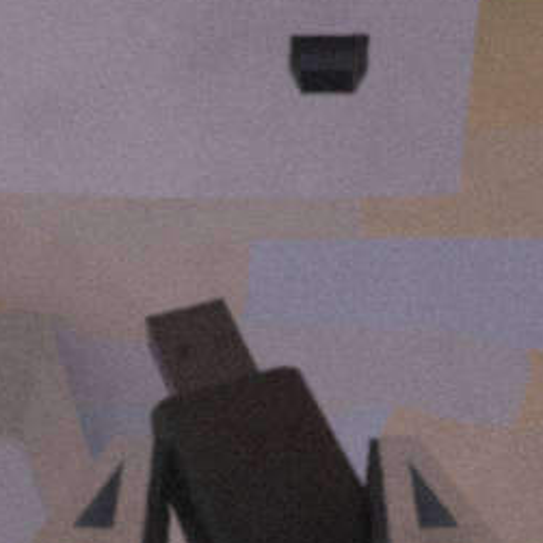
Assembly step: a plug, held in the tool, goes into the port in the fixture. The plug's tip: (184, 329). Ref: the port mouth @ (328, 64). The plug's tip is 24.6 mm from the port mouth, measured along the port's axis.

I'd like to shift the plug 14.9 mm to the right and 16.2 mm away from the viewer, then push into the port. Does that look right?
Not yet. That move goes the wrong way. Tilt the plug's back end 21 degrees to the left and 3 degrees toward the viewer, pivoting on its tip. Shift the plug 14.9 mm to the right and 16.2 mm toward the viewer. Then guide it straight in.
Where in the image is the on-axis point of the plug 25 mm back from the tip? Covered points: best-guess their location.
(276, 525)
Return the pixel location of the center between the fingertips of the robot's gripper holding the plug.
(266, 479)
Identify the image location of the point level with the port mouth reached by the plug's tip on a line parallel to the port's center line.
(196, 177)
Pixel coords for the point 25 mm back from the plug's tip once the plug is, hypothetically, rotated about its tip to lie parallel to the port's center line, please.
(169, 531)
